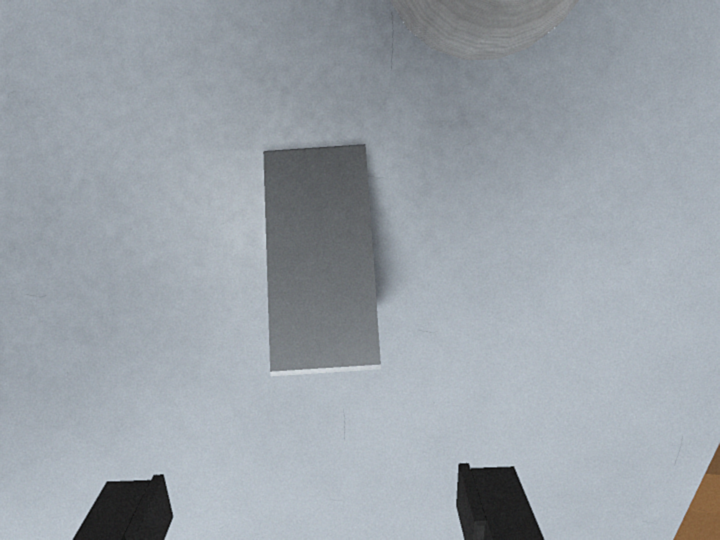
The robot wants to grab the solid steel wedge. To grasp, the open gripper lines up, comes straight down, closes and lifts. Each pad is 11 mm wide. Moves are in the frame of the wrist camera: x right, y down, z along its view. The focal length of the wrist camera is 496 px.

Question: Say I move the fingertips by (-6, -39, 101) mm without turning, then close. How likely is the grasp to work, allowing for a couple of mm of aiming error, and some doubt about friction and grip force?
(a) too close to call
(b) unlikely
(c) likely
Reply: c

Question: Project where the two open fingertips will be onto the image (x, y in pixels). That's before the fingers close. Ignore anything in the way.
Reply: (250, 284) and (392, 279)

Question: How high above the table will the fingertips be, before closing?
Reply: 25 mm

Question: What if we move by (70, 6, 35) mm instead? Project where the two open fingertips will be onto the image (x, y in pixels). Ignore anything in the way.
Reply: (480, 459) and (690, 451)
